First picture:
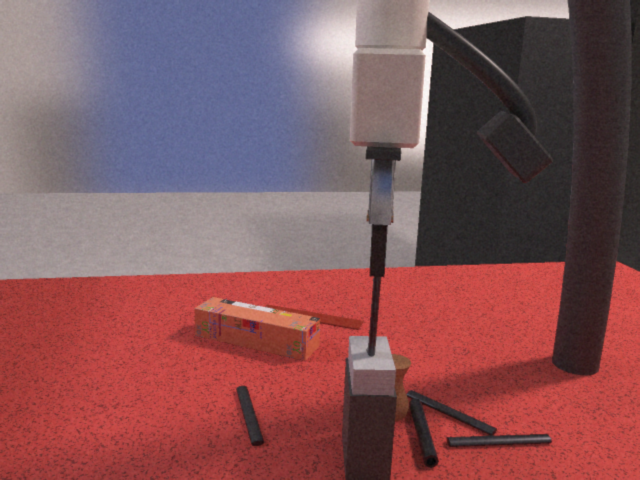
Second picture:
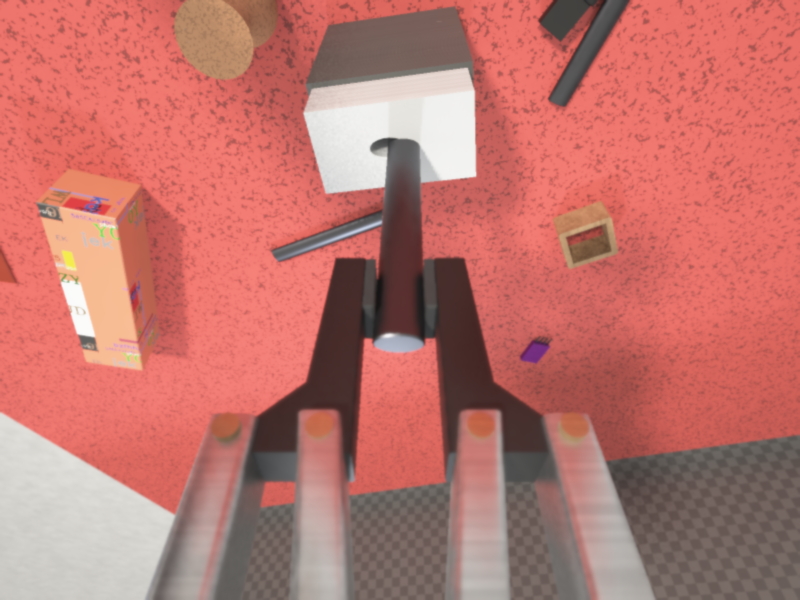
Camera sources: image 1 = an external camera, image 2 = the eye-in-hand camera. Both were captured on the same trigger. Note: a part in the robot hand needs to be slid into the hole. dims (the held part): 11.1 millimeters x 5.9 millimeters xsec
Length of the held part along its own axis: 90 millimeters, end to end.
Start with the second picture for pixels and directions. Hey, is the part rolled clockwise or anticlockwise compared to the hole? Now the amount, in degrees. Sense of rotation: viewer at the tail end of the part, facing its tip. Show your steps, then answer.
Across its tip, its midline runs from (388, 146) to (419, 146)
Matched to the hole, that would run from (388, 147) to (419, 144)
So it's rolled about 7° clockwise
So: clockwise, 7°
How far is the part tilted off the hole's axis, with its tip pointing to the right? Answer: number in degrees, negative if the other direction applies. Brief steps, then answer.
Tip at (403, 146)
50 mm back along its center line: (401, 230)
If it were straight, that would be at (404, 233)
The difference has a component of 3.2 px to the left
At about 3.7 px/mm, that's 3.2 / 3.7 = 0.9 mm
Its tail end leans asin(0.9 / 50) = 1° that way, so its tip points to the right
So: +1
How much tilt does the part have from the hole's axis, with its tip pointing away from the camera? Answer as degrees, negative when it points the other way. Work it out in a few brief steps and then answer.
If it were straight, the part would be seen about 27° from end-on
It's seen about 26° from end-on
Its tail end leans 27 - 26 = 1° nearer to the camera, so its tip points further from the camera
So: +1
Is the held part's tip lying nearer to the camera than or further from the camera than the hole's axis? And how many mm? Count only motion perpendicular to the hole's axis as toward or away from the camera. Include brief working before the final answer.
The second picture: tip at (403, 146), hole at (387, 147)
The first picture: tip at (371, 353), hole at (370, 350)
Let g be the gap along the axis, d the offset away from the second picture's camera, and s the offset to the right in the second picture
s ≈ 5.7 mm
In the second picture it looks -0.8 mm out along the axis: 0.45 g + 0.89 d - 0.03 s = -0.8
In the first picture it looks -2.3 mm out along the axis: 0.89 g + 0.01 d - 0.45 s = -2.3
Solving: g = 0.3 mm, d = -0.9 mm
So: nearer, 0.9 mm
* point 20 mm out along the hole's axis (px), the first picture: (372, 327)
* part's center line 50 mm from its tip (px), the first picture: (376, 292)
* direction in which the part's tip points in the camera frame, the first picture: [-0.05, 0.96, 0.26]
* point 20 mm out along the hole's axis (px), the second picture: (386, 177)
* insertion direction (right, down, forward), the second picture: [0.00, -0.70, 0.71]
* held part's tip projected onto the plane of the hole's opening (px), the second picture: (403, 145)
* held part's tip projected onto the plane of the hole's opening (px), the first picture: (371, 354)
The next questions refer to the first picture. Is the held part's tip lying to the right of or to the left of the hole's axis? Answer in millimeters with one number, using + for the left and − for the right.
-0.6
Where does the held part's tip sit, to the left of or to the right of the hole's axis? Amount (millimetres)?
right, 0.6 mm
